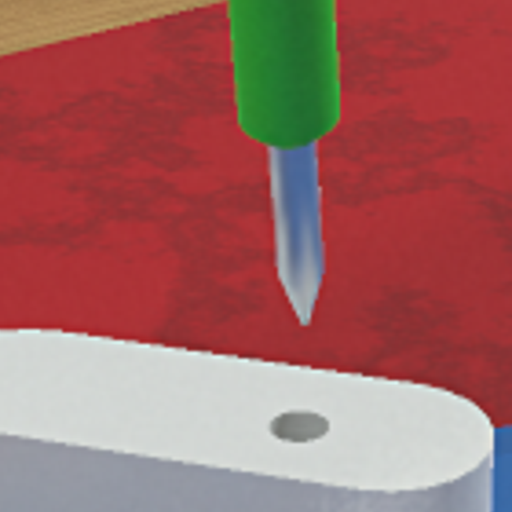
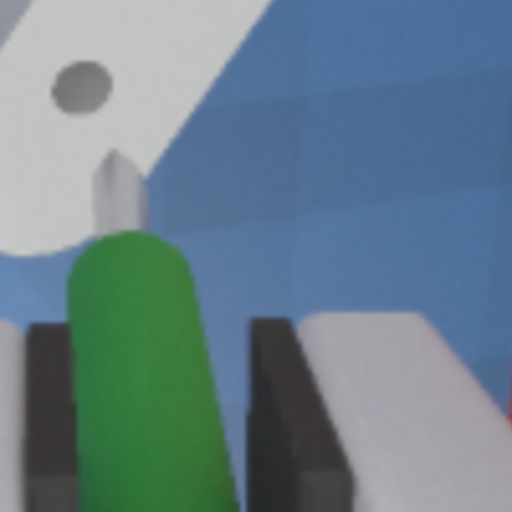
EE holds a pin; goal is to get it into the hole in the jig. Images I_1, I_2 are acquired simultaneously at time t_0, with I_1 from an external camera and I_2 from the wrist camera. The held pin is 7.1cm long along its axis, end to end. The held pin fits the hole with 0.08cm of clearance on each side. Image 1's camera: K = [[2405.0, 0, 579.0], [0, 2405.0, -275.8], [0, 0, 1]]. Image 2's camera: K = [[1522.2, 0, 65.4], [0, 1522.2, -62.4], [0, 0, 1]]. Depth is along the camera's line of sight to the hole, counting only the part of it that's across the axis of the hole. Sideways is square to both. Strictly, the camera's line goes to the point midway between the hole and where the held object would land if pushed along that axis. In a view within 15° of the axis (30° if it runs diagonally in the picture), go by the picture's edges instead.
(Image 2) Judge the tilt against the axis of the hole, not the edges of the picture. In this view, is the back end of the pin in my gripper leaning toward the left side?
Yes

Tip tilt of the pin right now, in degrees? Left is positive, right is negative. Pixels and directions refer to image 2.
-8°

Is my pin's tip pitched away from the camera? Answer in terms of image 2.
Yes.
